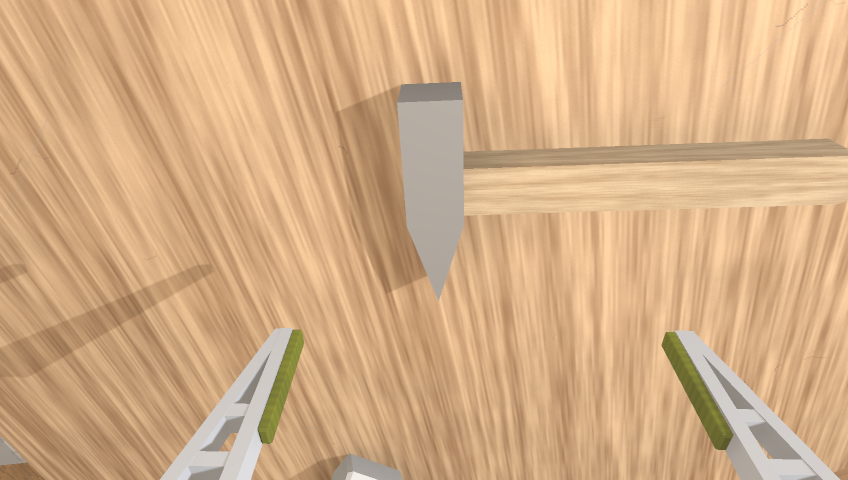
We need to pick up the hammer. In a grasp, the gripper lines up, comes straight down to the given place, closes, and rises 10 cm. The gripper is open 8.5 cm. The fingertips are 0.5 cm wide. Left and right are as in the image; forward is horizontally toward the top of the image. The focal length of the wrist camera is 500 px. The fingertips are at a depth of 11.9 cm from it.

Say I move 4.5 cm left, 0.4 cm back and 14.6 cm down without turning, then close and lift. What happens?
A finger hits the hammer on the way in.
